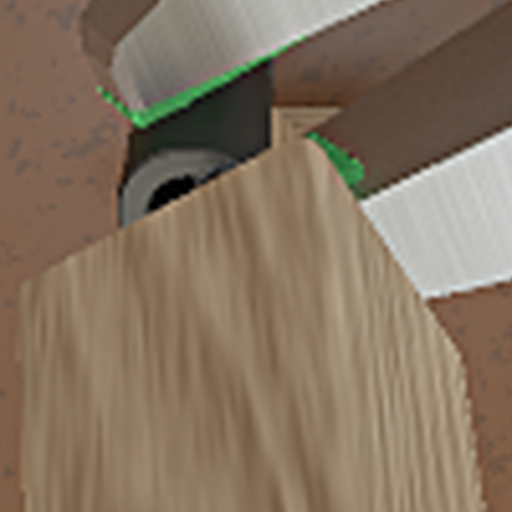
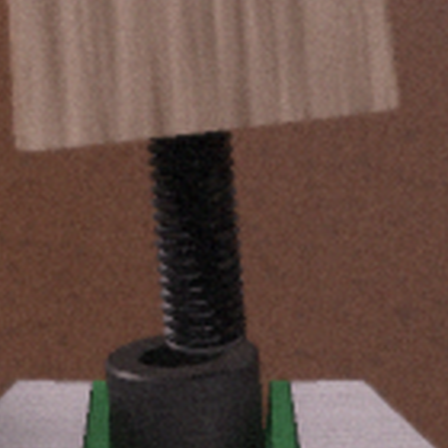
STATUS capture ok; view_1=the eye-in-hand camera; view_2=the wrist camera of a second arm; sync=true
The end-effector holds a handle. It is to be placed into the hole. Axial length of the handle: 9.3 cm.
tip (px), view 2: (206, 339)
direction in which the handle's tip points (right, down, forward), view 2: [0.08, 0.99, 0.14]
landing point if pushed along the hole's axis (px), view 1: (232, 176)
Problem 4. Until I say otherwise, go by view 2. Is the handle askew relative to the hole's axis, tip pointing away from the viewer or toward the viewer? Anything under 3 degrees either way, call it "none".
away
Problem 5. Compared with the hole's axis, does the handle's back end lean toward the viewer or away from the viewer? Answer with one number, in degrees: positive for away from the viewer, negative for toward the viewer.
-6
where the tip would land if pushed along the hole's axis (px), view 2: (208, 368)
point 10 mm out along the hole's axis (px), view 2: (172, 256)
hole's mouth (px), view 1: (190, 212)
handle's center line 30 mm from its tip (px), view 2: (179, 20)
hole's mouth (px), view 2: (181, 352)
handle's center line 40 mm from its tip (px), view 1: (256, 459)
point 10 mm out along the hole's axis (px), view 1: (183, 271)
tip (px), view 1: (231, 193)
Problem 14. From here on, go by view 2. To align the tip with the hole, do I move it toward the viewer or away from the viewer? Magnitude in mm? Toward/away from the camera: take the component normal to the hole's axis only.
away, 5.8 mm
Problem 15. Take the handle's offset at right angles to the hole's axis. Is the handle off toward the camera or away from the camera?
toward the camera
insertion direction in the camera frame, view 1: [0.02, -0.58, 0.81]
